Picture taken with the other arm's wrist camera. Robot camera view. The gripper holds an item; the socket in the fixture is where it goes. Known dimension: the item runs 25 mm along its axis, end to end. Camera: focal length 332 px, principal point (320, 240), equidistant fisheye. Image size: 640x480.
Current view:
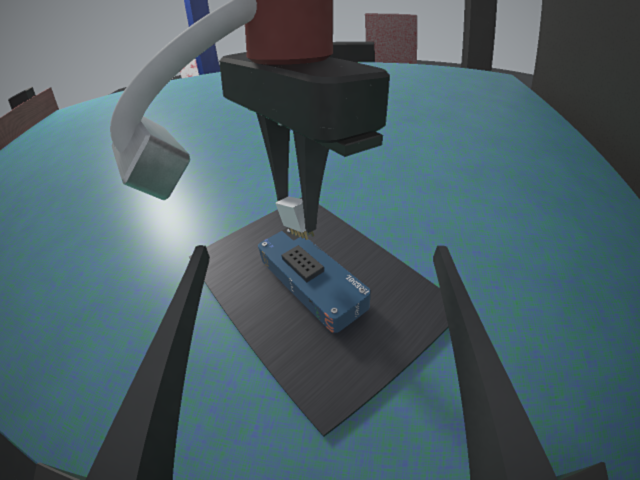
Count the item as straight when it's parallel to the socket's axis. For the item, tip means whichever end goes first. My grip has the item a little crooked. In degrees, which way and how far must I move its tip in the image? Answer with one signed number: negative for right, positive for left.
10°
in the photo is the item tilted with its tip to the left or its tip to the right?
right
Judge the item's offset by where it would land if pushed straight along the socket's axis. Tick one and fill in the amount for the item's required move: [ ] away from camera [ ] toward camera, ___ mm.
Toward camera, 2.1 mm
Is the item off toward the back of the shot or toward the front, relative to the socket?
Toward the back
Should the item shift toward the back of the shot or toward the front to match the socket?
Toward the front
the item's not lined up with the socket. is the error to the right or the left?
to the right
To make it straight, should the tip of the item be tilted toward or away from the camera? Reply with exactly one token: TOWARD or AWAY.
AWAY
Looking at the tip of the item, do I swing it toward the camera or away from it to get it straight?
Away
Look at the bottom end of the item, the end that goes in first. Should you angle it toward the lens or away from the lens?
away
